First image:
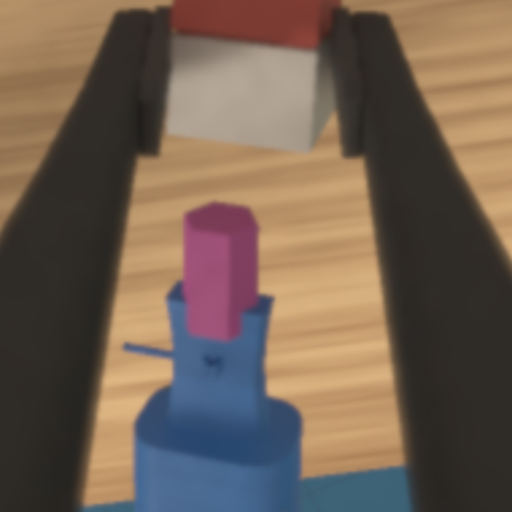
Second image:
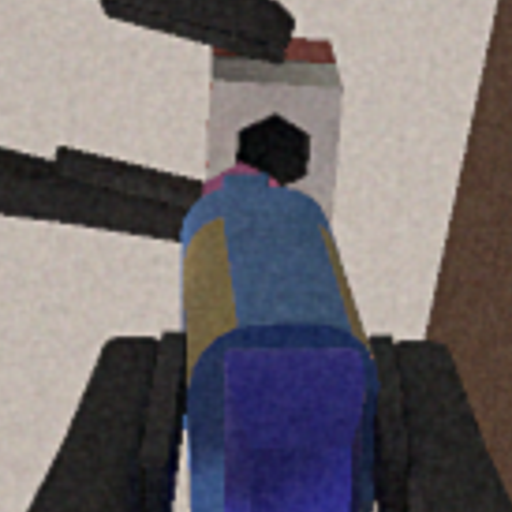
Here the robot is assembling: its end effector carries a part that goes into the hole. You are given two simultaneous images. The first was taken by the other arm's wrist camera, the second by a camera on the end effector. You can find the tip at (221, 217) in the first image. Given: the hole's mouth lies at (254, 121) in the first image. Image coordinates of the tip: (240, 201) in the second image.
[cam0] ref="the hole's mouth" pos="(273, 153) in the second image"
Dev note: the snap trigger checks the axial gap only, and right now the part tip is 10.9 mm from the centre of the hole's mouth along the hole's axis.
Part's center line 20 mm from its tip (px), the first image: (219, 367)
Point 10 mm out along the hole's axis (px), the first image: (249, 200)
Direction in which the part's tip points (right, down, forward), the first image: [0.03, -0.96, -0.28]
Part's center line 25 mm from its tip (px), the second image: (253, 279)
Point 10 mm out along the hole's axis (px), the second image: (275, 179)
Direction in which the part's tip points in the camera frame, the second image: [-0.13, -0.34, 0.93]
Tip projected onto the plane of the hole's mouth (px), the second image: (239, 172)
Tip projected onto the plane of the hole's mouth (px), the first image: (225, 129)
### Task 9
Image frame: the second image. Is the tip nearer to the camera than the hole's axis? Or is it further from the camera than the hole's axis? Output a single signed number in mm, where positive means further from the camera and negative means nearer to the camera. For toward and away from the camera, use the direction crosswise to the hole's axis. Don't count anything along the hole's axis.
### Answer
2
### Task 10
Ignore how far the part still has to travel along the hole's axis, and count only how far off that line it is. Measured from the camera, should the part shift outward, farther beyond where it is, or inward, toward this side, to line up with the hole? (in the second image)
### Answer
Inward
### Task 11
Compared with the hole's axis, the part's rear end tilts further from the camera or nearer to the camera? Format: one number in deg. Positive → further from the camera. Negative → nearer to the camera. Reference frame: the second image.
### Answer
-1
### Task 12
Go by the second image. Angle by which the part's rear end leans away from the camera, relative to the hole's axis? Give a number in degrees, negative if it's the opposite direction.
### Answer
-1
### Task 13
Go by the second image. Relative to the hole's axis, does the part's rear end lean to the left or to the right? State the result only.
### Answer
Right
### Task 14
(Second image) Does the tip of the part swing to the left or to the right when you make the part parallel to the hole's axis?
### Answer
Right
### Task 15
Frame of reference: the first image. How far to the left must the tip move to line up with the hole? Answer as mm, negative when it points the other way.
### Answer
-3
